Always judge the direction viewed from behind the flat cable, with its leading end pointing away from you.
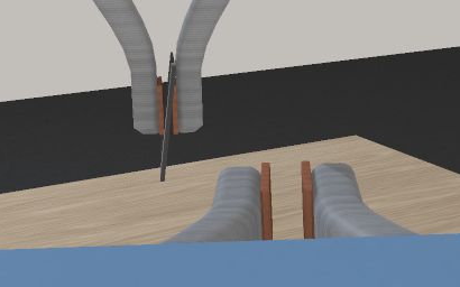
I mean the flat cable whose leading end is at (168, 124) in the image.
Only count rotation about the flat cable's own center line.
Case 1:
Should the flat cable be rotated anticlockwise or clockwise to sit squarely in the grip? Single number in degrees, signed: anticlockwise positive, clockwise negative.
-8.3
